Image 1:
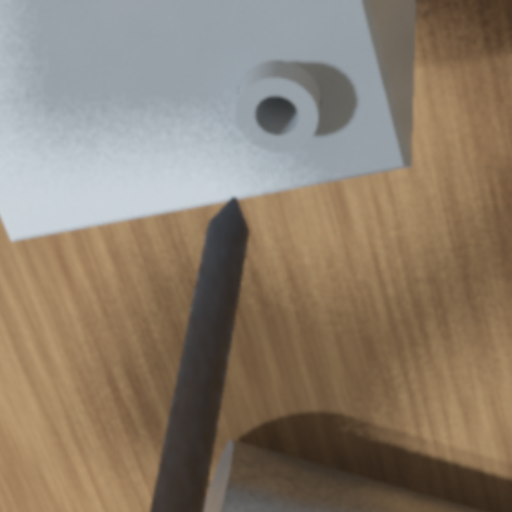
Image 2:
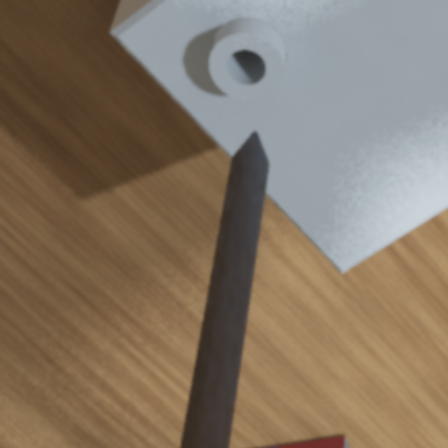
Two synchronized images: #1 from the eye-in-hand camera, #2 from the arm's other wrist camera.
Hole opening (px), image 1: x=276, y=115
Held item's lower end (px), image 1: x=234, y=198
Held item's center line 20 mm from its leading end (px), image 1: x=206, y=352
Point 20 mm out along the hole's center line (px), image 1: x=256, y=249
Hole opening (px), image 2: x=246, y=67
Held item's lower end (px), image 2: x=255, y=133
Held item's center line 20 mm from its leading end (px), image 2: x=231, y=278
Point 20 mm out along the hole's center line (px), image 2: x=222, y=190
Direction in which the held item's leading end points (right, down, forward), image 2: [-0.01, -0.67, 0.74]
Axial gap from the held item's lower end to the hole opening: 12.9 mm
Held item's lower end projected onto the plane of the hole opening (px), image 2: x=268, y=57
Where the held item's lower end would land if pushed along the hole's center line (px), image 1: x=248, y=115
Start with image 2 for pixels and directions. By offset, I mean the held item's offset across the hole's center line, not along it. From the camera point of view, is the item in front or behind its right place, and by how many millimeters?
In front, 1.4 mm
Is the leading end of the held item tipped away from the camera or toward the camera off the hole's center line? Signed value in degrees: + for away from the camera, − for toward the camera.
-1
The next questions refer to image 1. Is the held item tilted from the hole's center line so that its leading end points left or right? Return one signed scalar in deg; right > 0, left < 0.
0
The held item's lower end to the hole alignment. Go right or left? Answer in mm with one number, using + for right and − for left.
2.2
